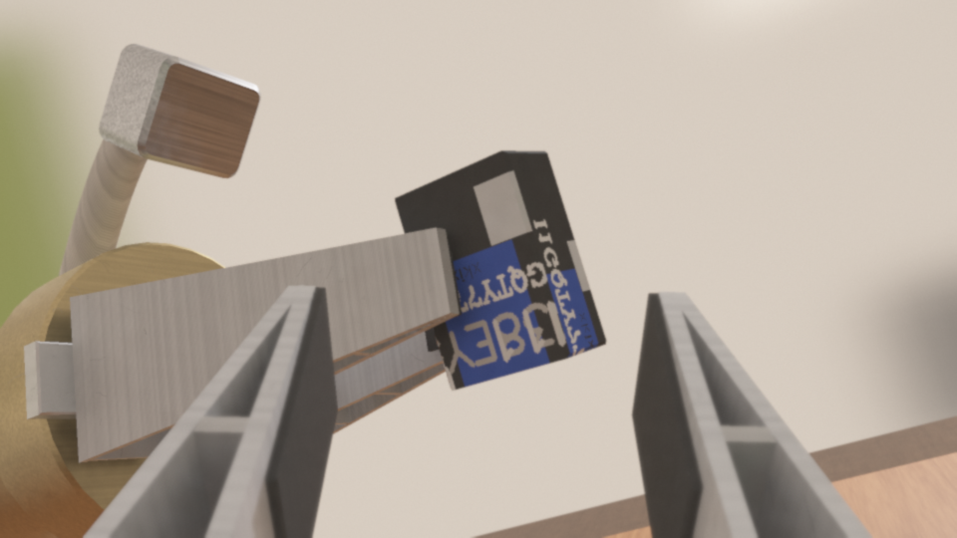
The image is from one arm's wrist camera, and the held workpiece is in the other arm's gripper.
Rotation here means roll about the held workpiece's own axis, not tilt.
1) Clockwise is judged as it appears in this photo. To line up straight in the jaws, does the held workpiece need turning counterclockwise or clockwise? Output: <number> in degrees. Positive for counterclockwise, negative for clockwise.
-12
